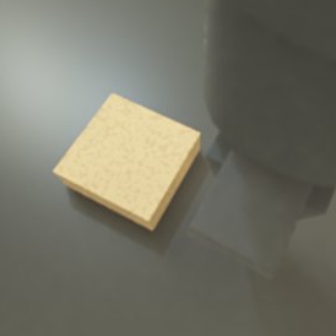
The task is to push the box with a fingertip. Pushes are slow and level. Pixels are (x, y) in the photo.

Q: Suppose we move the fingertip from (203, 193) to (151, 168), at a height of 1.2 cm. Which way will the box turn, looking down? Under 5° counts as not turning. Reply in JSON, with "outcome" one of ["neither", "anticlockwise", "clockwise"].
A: {"outcome": "neither"}
